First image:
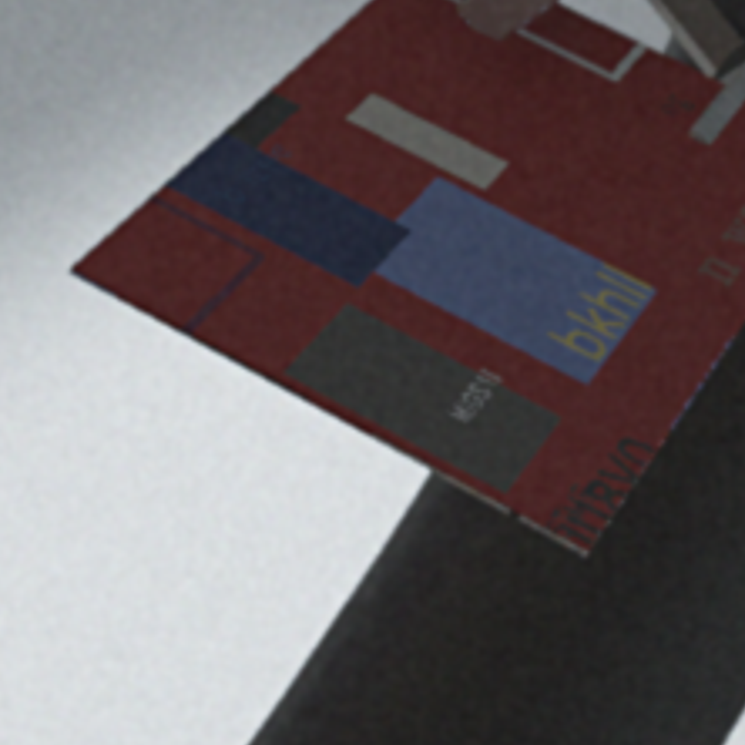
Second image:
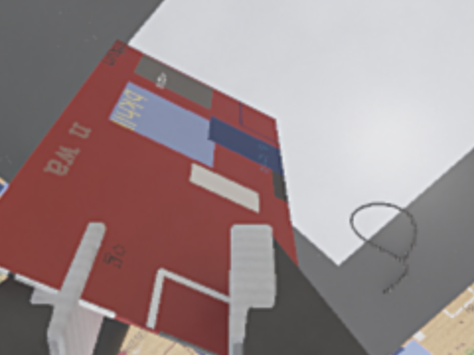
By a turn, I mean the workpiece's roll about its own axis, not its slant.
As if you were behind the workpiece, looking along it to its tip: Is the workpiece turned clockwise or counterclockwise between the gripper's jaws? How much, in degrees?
clockwise, 28°
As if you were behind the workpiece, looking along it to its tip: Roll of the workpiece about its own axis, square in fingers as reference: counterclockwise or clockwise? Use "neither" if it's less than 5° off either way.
clockwise
